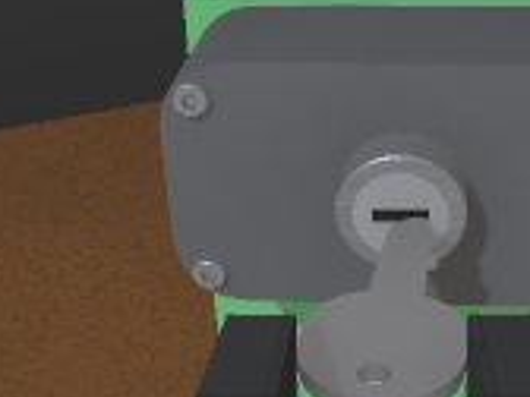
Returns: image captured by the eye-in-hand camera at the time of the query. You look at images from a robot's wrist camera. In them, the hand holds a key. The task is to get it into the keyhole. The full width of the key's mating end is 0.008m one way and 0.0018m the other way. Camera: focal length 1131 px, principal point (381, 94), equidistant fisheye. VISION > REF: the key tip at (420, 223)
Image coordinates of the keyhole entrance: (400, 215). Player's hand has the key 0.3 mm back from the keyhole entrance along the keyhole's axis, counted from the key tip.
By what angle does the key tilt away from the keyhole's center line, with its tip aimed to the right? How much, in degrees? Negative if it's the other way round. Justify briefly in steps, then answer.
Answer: Tip at (420, 223)
30 mm back along its center line: (382, 354)
If it were straight, that would be at (410, 347)
The difference has a component of 27.0 px to the left
At about 8.23 px/mm, that's 27.0 / 8.23 = 3.3 mm
Its back end leans asin(3.3 / 30) = 6° that way, so its tip points to the right
So: 6
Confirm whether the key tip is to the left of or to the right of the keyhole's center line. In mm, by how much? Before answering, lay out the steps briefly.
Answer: Tip at (420, 223), keyhole at (400, 215)
Gap along the axis ≈ 0.3 mm
Pushed straight in, it lands at (420, 222)
Its miss has a component of 20.1 px to the right
Scale that way ≈ 6.94 px/mm
Offset = 20.1 / 6.94 = 2.9 mm
So: 2.9 mm right
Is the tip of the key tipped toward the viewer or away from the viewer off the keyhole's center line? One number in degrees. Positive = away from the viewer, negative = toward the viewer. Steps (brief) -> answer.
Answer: If it were straight, the key would be seen about 30° from end-on
It's seen about 34° from end-on
Its back end leans 34 - 30 = 4° away from the viewer, so its tip points toward the viewer
So: -4
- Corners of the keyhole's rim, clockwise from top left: (371, 208), (429, 209), (429, 222), (371, 221)
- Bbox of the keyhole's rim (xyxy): [371, 208, 429, 222]
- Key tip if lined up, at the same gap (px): (400, 216)
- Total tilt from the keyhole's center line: 7 degrees
